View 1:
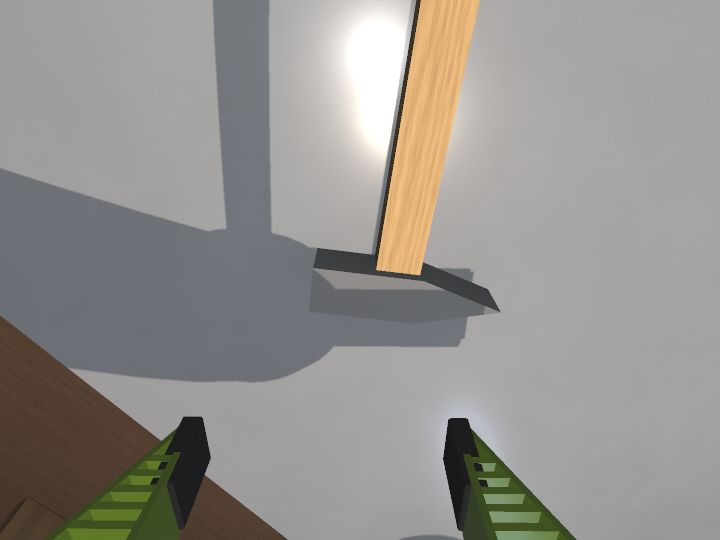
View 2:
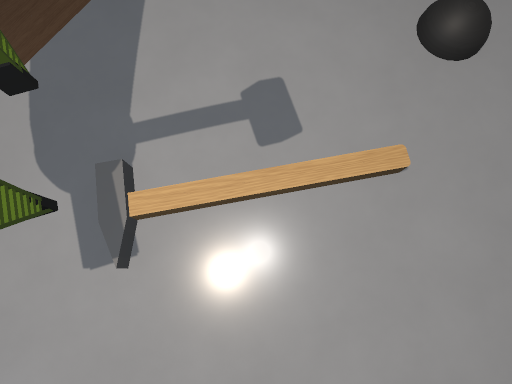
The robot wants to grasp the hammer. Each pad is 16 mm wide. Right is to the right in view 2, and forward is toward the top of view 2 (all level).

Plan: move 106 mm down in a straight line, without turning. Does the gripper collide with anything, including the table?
Yes
